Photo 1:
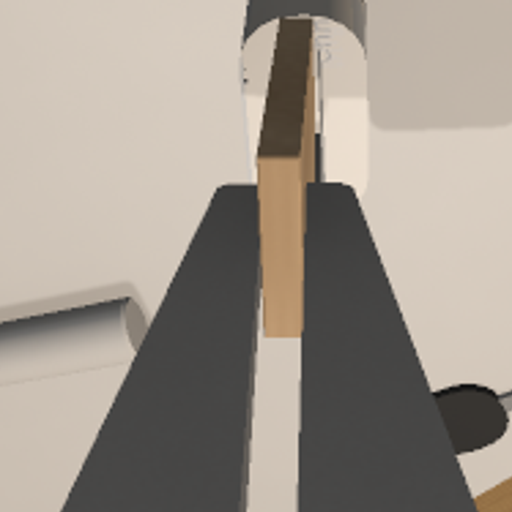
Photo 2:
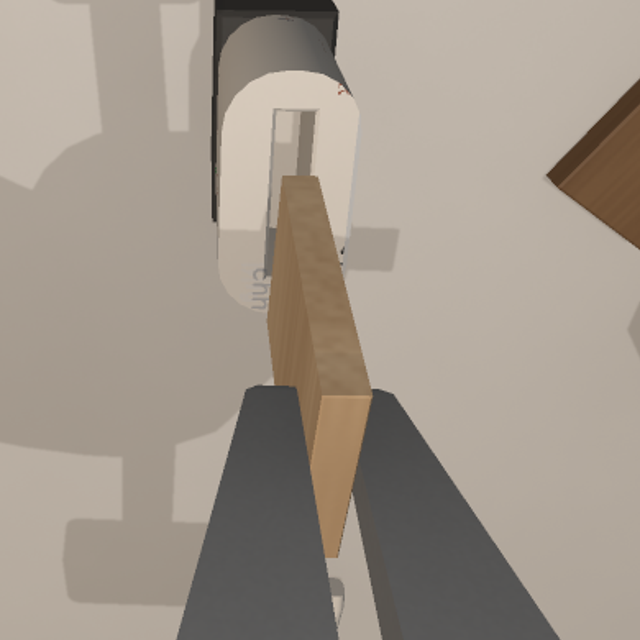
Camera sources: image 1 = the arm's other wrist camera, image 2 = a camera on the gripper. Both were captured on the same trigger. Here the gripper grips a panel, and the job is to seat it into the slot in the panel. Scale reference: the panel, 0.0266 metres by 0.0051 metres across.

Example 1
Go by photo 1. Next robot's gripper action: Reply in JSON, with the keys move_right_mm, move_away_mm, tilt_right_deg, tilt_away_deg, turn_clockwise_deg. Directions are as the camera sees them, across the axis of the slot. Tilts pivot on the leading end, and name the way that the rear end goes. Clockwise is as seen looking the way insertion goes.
{"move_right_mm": 0.9, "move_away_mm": 7.4, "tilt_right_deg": 2, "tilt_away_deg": 6, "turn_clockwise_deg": -1}
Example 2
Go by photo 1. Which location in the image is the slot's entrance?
(302, 125)
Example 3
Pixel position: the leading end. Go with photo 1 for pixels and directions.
(298, 95)
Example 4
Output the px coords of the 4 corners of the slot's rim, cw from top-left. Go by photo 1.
(281, 53), (317, 52), (322, 191), (289, 192)
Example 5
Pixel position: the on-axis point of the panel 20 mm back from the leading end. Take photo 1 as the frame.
(291, 155)
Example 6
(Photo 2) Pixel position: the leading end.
(290, 252)
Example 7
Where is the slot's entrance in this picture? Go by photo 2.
(290, 200)
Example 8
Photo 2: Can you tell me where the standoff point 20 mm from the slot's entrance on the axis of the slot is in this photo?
(303, 264)
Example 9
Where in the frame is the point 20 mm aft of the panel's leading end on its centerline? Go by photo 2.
(305, 336)
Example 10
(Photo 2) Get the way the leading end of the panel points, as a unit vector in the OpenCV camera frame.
[-0.01, -0.60, 0.80]
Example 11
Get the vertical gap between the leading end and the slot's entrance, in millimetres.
3
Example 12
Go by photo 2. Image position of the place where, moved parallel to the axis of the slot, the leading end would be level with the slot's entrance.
(289, 243)
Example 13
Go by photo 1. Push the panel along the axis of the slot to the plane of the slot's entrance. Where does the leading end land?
(298, 86)
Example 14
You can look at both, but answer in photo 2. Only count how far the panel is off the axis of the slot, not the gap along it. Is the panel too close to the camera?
No.
